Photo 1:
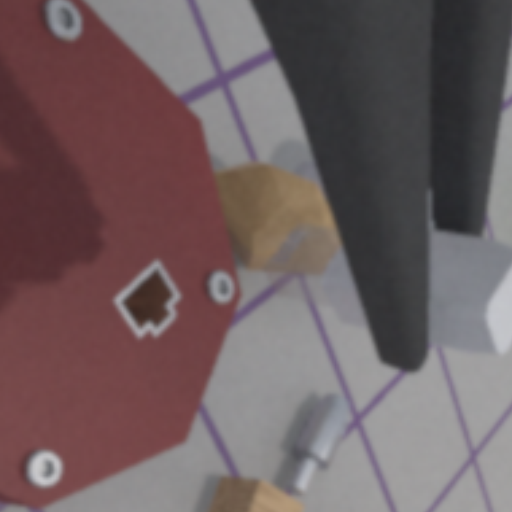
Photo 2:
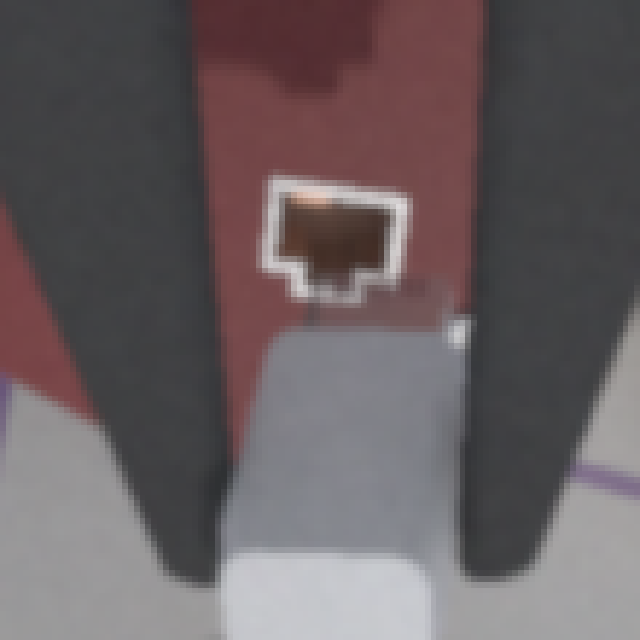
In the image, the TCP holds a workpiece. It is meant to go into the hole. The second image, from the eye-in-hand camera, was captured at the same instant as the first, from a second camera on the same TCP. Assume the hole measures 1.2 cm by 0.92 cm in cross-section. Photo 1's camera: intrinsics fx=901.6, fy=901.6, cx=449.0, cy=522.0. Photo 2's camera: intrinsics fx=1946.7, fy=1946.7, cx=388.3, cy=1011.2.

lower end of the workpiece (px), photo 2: (384, 311)
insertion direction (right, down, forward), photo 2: [-0.03, -0.61, 0.79]
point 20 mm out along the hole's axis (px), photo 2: (335, 293)
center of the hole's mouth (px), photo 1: (148, 298)
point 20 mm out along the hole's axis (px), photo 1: (216, 296)
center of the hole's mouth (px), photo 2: (334, 233)
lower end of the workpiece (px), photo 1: (287, 259)
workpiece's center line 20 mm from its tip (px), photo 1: (376, 276)

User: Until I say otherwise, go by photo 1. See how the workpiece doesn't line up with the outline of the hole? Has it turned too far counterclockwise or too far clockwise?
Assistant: counterclockwise

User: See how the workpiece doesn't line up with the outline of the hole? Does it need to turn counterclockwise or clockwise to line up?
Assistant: clockwise
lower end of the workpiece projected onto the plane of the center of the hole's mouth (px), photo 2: (374, 190)
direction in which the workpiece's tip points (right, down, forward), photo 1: [-0.84, -0.28, 0.47]
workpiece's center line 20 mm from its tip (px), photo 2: (362, 429)
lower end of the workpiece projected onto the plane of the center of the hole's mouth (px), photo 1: (145, 268)

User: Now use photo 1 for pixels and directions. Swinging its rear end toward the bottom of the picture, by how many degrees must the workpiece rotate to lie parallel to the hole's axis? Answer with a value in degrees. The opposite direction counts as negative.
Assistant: -11

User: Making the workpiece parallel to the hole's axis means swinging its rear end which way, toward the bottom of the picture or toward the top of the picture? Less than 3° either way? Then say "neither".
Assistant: up
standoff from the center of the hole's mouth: 39 mm
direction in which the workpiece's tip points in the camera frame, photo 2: [0.09, -0.72, 0.69]

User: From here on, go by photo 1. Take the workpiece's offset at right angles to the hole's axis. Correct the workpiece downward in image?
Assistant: Yes

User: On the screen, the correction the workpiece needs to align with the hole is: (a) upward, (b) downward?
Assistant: (b) downward

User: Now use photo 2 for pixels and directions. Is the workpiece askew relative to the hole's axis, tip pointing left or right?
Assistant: right

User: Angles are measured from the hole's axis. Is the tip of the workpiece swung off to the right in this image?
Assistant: Yes.
